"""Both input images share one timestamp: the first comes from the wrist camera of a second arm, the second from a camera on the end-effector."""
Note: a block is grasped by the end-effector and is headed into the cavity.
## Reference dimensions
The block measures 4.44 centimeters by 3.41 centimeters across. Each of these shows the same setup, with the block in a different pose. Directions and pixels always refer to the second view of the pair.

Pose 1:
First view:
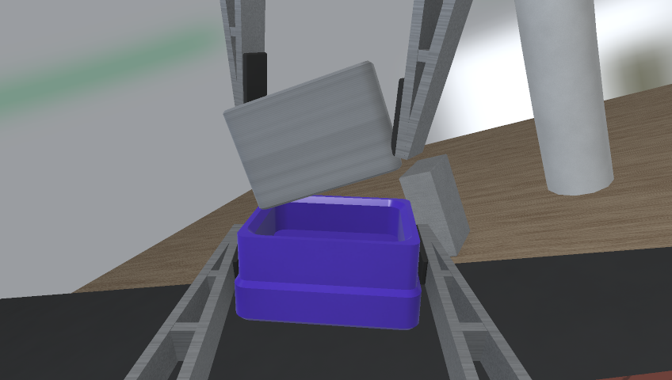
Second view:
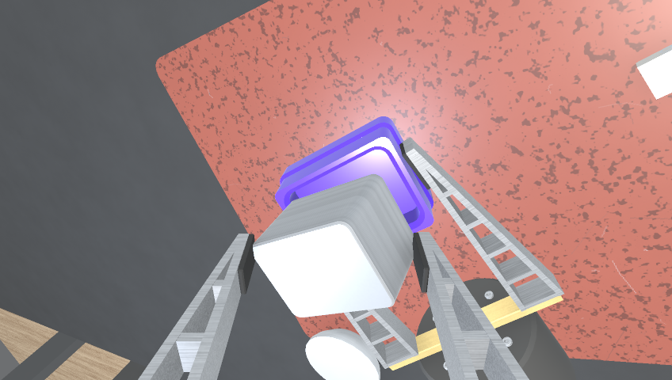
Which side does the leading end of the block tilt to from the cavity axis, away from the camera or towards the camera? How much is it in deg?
11 degrees towards
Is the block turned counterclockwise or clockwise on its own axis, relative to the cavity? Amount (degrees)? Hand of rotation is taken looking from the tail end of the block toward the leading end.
1 degree clockwise
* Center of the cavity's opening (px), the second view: [353, 208]
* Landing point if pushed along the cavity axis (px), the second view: [354, 208]
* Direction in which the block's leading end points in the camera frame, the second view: [0.40, -0.50, 0.76]

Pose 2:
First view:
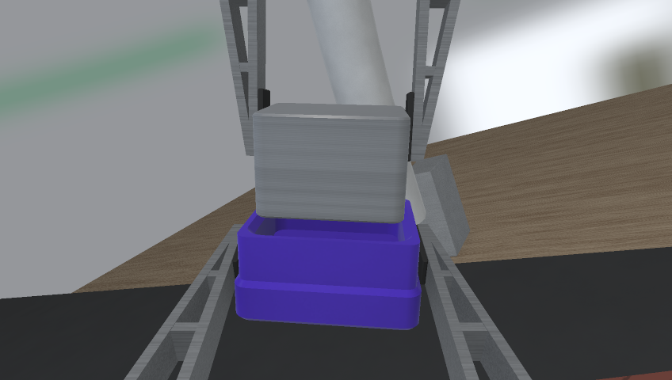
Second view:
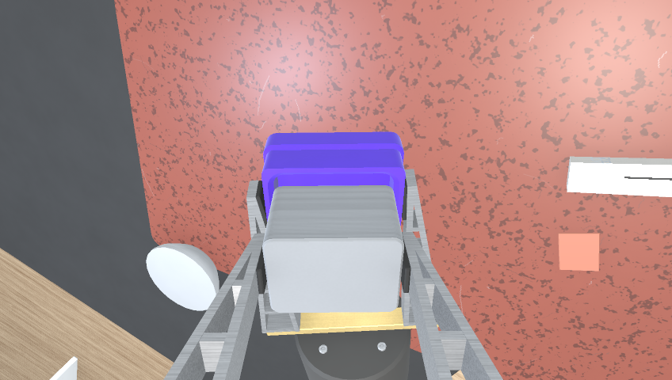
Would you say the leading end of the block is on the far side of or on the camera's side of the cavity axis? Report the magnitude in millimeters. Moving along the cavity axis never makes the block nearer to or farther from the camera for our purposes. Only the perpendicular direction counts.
0.0 mm
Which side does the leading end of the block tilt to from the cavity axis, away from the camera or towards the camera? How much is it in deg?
0 degrees
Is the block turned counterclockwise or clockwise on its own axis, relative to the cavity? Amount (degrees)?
0 degrees
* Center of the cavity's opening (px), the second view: [334, 214]
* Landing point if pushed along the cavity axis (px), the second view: [334, 214]
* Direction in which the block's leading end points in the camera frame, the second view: [0.00, -0.56, 0.83]

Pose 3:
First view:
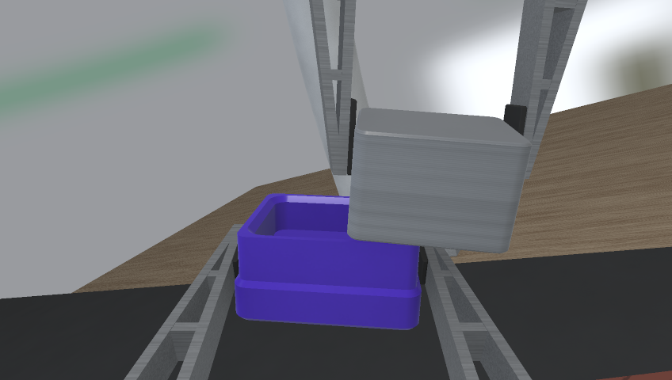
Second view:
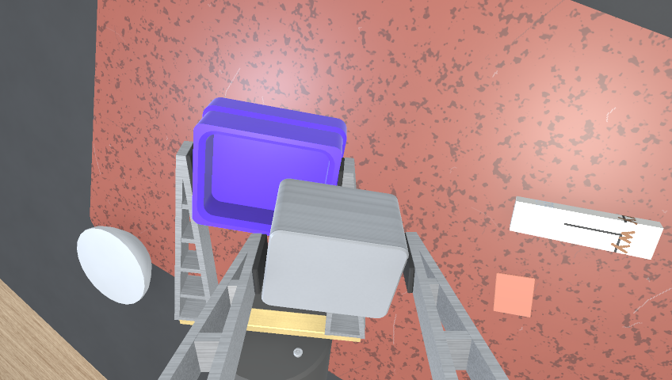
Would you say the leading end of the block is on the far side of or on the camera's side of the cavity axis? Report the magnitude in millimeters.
7.3 mm to the far side
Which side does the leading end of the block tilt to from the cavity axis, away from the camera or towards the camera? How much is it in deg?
4 degrees towards
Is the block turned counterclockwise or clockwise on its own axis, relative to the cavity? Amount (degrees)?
0 degrees
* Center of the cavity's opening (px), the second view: [263, 187]
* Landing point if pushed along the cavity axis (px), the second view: [333, 218]
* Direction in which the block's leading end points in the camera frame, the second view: [0.00, -0.56, 0.83]

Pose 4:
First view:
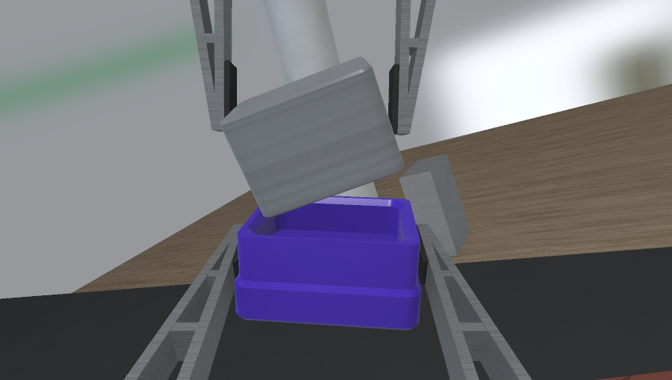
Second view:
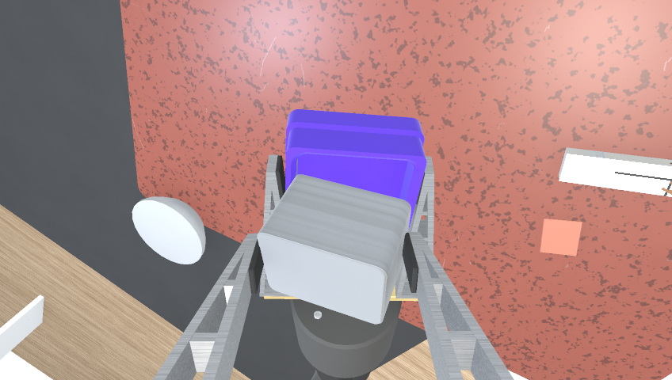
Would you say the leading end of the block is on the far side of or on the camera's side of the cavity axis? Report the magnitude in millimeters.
0.4 mm to the camera's side
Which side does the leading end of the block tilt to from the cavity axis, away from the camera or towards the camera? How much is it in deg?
4 degrees towards
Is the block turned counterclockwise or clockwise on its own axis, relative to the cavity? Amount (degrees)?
6 degrees counterclockwise
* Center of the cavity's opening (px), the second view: [351, 195]
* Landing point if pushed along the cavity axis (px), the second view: [350, 194]
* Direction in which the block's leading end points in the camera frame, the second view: [0.36, -0.66, 0.65]

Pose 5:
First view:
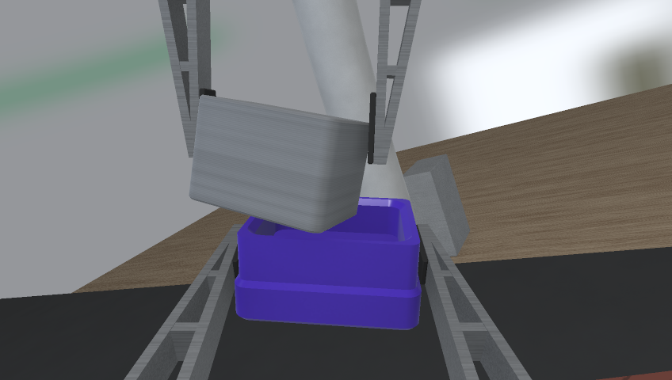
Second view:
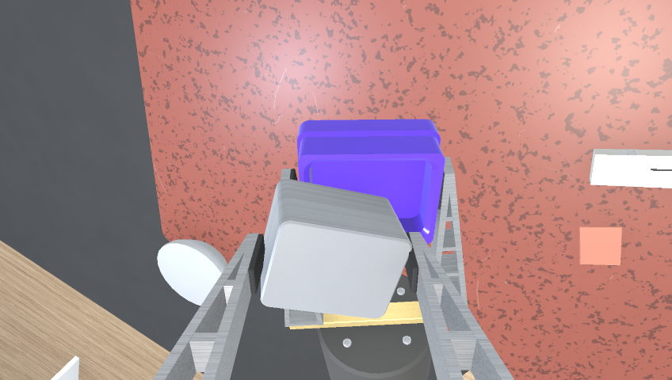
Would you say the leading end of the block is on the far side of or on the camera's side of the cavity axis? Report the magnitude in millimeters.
6.8 mm to the far side
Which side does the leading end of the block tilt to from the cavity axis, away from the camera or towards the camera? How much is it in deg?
7 degrees away
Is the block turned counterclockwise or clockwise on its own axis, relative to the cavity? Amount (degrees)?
17 degrees clockwise
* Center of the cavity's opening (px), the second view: [369, 202]
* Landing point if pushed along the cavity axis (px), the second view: [325, 218]
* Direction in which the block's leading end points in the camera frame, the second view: [-0.14, -0.45, 0.88]
